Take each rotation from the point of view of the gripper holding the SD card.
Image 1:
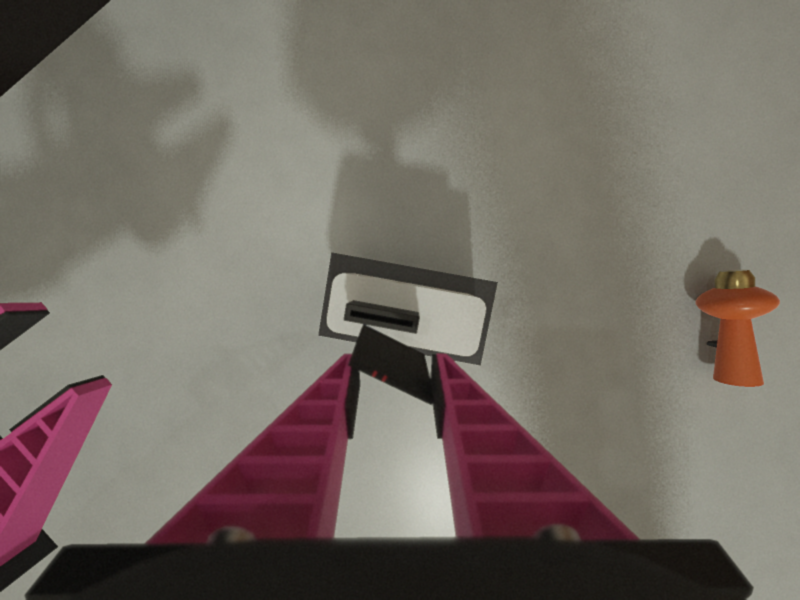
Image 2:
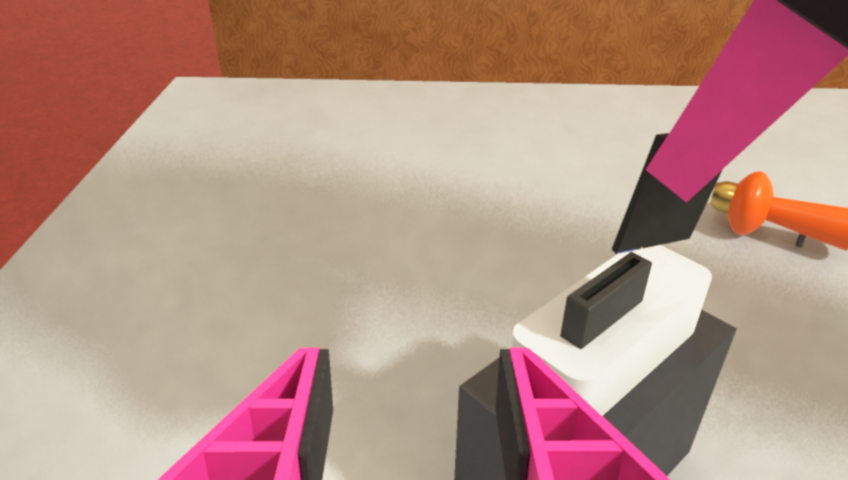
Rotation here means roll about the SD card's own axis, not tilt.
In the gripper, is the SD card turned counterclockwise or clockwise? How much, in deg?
clockwise, 27 degrees

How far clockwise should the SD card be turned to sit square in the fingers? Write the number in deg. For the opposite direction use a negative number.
-27

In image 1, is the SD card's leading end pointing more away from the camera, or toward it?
away
